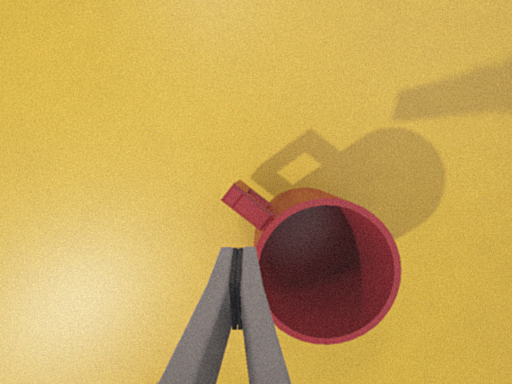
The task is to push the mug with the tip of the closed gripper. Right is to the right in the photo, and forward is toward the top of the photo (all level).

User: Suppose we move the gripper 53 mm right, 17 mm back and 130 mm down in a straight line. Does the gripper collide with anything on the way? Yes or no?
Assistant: Yes
